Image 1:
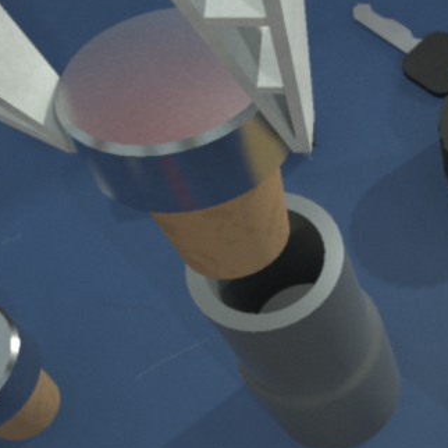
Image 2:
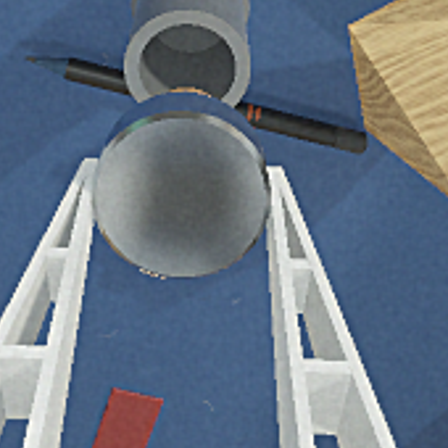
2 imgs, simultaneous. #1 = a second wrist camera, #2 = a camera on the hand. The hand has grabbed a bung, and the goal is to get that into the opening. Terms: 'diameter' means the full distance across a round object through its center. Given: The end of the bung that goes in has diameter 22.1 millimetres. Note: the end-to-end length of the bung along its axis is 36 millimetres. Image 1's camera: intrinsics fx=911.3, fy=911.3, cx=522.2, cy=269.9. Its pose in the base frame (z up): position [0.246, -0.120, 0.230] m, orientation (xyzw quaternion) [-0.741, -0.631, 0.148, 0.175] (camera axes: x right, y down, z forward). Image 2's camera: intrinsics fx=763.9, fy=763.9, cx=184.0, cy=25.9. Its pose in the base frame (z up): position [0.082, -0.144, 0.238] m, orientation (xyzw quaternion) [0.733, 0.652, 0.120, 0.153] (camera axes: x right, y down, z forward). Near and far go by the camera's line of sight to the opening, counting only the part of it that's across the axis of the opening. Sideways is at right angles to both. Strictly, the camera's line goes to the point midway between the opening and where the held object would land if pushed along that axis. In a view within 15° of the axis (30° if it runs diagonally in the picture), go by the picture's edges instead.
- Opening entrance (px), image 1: (264, 259)
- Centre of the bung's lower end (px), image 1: (235, 236)
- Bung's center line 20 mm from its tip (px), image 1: (200, 152)
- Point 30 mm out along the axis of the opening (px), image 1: (218, 174)
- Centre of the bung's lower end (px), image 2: (186, 128)
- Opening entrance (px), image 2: (187, 69)
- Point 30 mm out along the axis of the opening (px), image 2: (184, 134)
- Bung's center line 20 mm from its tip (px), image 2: (183, 163)
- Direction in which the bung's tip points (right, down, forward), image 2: [0.03, -0.20, 0.98]
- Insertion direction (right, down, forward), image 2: [0.02, -0.38, 0.92]
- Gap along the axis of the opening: 19 mm
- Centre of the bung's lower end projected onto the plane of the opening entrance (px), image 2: (187, 88)
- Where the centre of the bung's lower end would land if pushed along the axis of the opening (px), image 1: (263, 283)
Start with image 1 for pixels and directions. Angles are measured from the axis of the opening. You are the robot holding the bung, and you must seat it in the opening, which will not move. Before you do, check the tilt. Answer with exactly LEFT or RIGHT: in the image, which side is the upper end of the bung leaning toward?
RIGHT
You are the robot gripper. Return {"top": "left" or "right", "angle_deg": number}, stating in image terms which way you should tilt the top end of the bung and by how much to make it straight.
{"top": "left", "angle_deg": 5}
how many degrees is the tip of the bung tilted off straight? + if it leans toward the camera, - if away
+9°
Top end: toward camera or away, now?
away
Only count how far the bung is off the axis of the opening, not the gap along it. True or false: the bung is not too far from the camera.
True
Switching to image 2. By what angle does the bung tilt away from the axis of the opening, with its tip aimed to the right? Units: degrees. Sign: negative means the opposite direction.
1
